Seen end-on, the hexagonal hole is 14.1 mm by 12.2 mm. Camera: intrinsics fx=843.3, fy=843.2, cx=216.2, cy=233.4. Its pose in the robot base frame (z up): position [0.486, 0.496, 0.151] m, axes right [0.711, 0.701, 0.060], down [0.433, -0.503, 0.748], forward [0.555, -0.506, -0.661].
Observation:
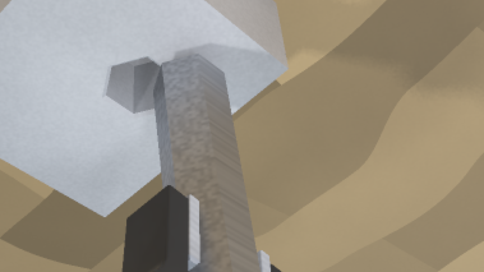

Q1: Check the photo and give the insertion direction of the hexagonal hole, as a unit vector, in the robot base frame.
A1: [0.00, 0.00, -1.00]

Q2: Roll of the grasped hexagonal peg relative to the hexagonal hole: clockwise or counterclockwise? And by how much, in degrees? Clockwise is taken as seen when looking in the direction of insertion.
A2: Clockwise, 2°

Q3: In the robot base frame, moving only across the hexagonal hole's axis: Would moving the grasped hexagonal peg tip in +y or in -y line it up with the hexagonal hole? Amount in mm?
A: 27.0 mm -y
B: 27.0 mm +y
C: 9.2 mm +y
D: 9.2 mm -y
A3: D

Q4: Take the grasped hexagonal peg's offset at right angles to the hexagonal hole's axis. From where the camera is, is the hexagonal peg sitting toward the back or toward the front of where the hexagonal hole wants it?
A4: front

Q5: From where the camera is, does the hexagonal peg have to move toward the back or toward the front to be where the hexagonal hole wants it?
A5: back

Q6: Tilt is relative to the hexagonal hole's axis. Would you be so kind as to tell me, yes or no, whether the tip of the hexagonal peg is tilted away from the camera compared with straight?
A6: No

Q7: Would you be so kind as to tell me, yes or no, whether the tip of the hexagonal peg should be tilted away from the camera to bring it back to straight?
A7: Yes

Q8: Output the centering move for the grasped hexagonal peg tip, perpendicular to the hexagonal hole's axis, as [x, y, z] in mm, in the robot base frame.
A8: [-3.9, -9.2, 0.0]

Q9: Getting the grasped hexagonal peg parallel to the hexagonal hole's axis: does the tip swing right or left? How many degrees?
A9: Right, 3°

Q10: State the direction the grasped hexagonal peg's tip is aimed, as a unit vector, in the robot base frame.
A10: [-0.08, 0.00, -1.00]

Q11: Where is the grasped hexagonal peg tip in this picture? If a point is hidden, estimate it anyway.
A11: [188, 81]

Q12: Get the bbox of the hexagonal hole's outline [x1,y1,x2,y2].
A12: [106, 60, 174, 115]

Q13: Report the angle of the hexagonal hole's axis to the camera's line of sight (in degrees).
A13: 39°

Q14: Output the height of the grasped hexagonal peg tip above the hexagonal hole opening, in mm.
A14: 3.3 mm

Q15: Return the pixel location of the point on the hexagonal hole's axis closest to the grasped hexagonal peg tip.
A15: [140, 99]

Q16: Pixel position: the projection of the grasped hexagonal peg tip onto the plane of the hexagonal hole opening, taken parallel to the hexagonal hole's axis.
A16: [187, 70]

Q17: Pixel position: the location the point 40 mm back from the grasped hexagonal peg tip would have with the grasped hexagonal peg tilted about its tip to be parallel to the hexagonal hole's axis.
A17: [198, 243]
